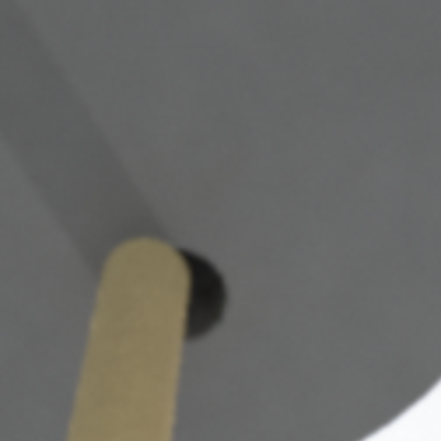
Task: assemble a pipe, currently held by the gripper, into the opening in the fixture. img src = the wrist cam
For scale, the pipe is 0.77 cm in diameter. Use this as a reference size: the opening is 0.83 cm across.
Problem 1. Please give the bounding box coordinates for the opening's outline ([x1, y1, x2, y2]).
[134, 251, 226, 340]

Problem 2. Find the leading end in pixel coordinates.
(145, 280)

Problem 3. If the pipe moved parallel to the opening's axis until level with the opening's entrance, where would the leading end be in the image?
(146, 277)

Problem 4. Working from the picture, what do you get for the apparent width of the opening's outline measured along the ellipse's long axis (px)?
92

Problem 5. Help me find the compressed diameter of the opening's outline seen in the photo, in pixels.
88

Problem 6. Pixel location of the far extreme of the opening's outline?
(174, 340)

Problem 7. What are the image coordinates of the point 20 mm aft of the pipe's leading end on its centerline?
(132, 358)

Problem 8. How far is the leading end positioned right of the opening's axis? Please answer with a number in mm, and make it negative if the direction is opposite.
-3

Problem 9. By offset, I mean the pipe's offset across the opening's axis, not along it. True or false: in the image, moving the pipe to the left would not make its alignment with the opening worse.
False

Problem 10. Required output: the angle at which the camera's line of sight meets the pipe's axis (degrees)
19

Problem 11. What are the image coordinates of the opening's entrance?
(180, 296)

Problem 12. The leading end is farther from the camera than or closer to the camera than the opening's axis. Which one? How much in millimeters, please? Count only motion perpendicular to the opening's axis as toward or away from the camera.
1 mm closer

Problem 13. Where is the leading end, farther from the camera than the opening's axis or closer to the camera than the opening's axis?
Closer

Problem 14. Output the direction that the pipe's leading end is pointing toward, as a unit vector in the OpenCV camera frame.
[0.00, -0.48, 0.88]
